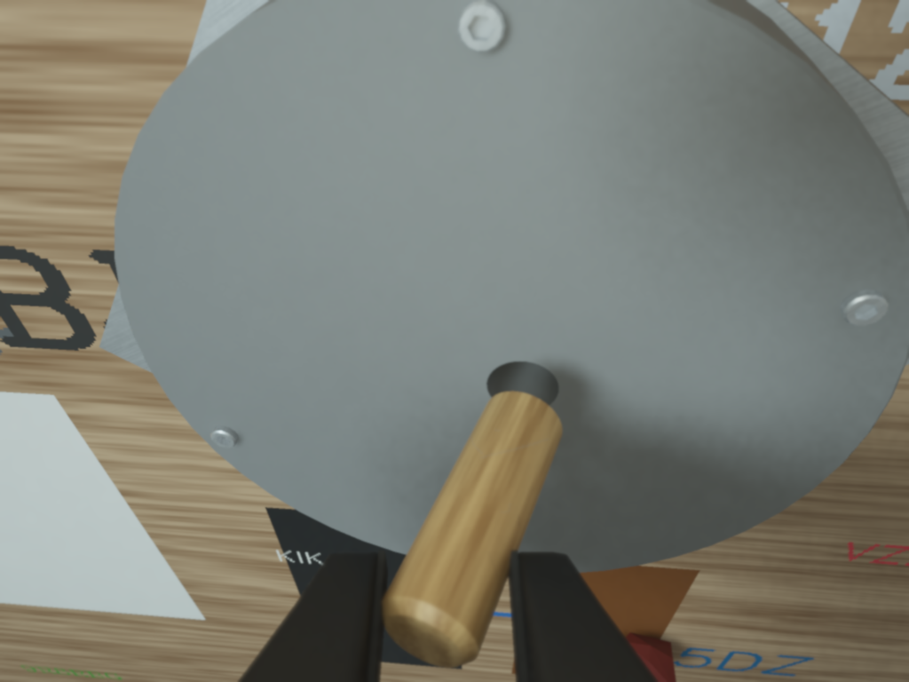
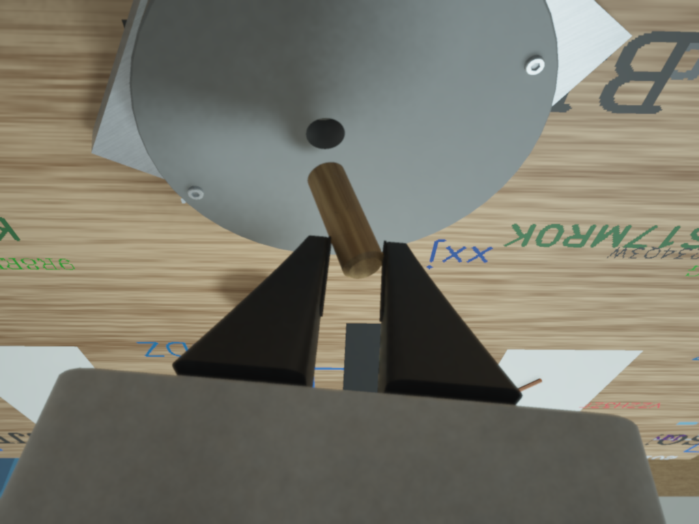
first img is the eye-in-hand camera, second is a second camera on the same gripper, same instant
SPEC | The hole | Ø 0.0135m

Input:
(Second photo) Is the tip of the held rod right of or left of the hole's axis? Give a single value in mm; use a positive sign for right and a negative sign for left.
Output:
-1.2
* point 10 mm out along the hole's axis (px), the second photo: (327, 153)
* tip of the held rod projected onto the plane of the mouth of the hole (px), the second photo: (323, 148)
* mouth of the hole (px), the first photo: (522, 387)
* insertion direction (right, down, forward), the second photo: [-0.07, -0.80, 0.59]
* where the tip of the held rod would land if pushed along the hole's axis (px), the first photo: (529, 363)
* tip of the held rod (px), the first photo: (525, 416)
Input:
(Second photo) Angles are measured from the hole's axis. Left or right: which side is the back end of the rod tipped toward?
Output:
Right
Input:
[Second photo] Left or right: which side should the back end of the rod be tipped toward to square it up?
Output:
Left
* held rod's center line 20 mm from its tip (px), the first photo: (482, 510)
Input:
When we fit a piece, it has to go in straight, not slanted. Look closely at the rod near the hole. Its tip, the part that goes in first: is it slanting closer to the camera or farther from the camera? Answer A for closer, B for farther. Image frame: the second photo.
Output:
A
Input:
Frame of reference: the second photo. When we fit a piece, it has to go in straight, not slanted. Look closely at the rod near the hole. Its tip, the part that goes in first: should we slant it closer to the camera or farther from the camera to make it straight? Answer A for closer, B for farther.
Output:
B
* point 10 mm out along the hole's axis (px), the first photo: (518, 428)
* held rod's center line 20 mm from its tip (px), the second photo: (343, 217)
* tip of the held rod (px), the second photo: (324, 173)
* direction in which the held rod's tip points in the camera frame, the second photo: [-0.32, -0.79, 0.52]
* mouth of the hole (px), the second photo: (325, 134)
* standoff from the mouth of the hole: 12.7 mm
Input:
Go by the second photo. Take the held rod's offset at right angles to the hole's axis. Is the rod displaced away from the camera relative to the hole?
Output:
Yes
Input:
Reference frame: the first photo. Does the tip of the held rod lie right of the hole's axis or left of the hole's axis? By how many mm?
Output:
1.0 mm right
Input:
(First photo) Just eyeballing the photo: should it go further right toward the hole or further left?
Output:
It should go further left.
